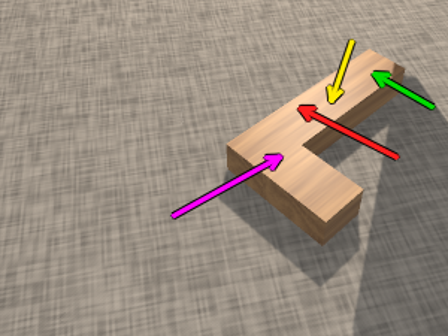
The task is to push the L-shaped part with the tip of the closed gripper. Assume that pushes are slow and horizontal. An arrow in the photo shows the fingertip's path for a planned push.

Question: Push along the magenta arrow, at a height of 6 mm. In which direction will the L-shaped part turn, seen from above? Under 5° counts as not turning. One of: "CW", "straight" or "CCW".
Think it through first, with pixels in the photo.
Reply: The push goes from (173, 215) to (279, 157).
In the photo, it goes mostly right.
The center of mass is at (319, 133).
The push's line passes through the center of mass.
Pushing right, through the center of mass, slides it with almost no turn.
Answer: straight
